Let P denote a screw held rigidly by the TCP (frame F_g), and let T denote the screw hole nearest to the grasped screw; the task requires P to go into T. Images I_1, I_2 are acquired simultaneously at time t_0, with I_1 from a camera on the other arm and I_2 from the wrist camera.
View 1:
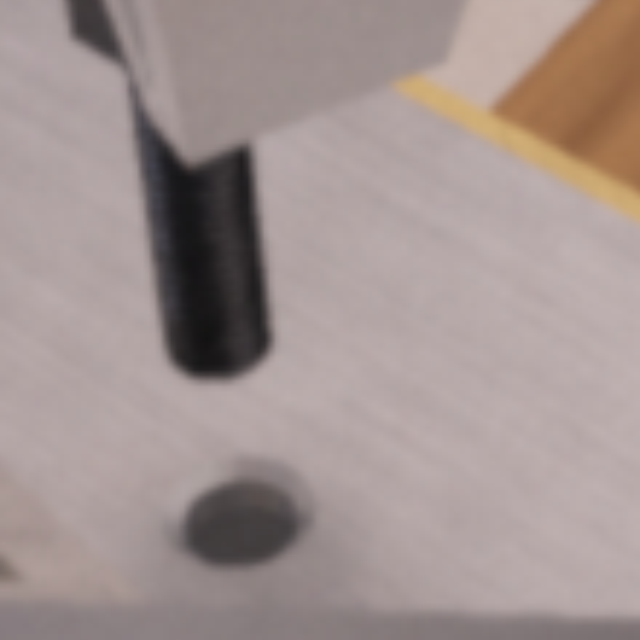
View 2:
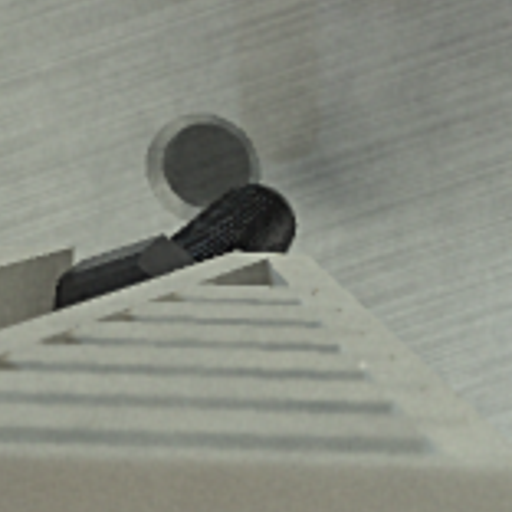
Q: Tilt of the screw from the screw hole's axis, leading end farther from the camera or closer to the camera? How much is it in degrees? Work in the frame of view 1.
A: 1° farther
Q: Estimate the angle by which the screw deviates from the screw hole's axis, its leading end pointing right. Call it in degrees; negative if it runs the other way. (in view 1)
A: 0
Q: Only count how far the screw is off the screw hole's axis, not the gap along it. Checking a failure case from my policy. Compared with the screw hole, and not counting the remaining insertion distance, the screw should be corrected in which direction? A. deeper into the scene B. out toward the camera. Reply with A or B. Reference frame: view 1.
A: B
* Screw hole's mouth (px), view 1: (239, 511)
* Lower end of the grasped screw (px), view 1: (219, 345)
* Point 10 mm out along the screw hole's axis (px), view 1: (222, 380)
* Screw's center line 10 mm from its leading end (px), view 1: (202, 209)
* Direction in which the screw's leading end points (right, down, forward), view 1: [-0.01, 0.74, 0.67]
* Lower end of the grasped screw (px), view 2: (255, 222)
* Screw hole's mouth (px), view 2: (203, 169)
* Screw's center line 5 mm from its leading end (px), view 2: (235, 241)
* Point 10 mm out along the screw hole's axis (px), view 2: (161, 202)
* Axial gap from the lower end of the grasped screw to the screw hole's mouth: 7 mm
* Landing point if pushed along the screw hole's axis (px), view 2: (280, 199)
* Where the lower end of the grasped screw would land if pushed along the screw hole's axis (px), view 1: (230, 433)
